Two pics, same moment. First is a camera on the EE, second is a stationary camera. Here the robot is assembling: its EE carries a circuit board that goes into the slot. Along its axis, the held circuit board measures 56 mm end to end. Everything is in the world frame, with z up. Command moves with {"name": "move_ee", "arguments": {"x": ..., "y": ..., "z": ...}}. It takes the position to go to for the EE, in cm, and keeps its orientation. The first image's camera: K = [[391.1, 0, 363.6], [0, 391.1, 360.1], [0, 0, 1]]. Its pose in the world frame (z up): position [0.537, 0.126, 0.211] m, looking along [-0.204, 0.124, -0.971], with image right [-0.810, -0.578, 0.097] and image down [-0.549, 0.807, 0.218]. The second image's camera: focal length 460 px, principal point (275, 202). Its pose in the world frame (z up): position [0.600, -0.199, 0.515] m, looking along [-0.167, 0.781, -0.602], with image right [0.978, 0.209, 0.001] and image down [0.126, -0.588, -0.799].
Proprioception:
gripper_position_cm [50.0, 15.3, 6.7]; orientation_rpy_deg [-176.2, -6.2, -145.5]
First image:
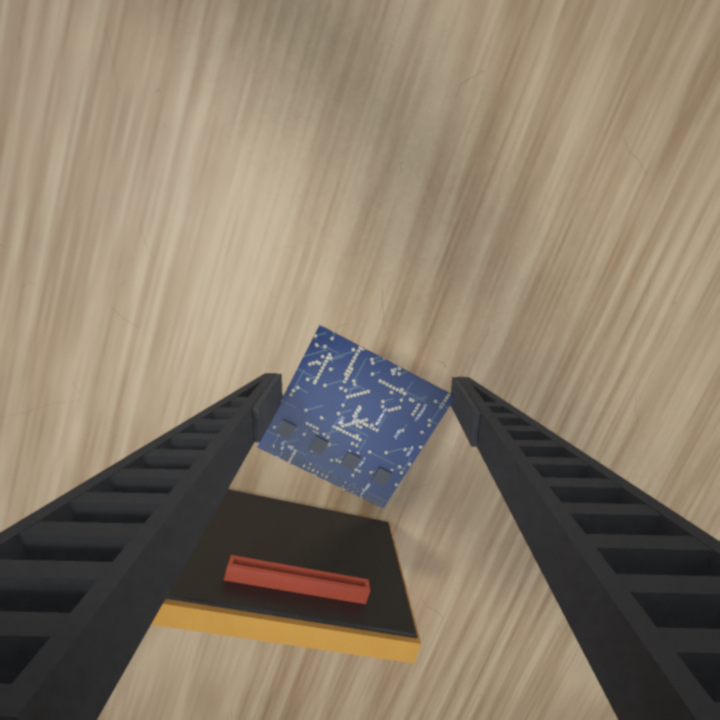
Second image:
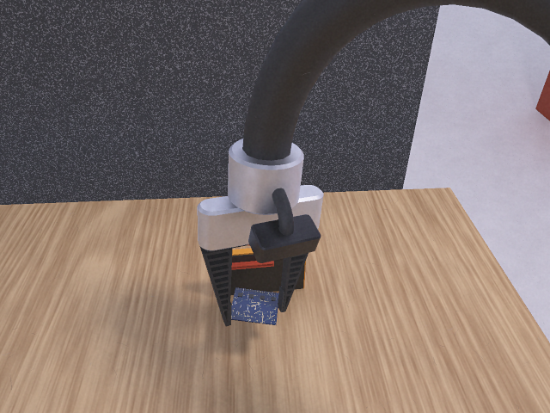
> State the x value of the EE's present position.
50.0 cm
